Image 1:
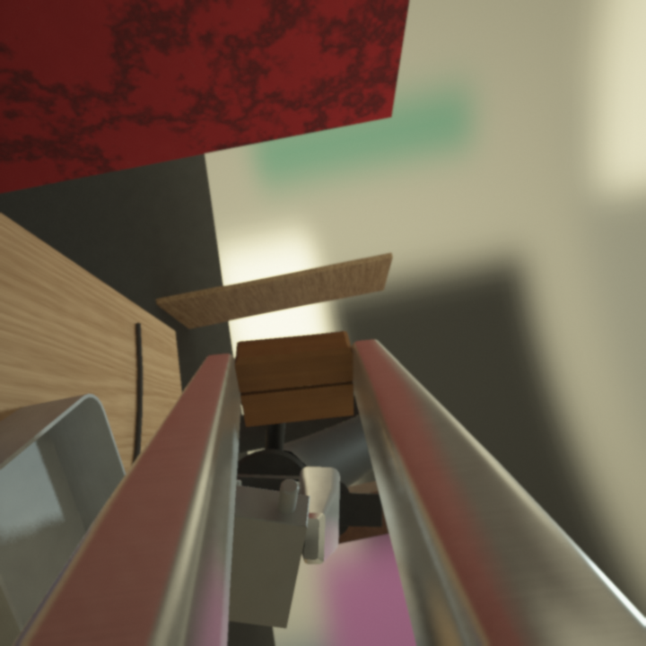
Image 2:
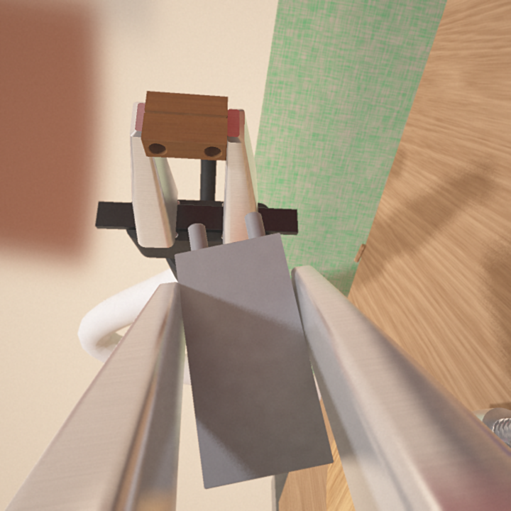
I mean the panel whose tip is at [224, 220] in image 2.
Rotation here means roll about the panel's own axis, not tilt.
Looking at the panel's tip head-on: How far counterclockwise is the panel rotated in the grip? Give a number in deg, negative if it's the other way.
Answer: -5
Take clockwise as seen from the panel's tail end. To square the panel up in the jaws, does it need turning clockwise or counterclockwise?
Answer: Clockwise
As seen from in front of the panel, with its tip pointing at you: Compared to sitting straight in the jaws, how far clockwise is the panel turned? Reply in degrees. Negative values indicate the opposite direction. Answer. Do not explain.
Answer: 5
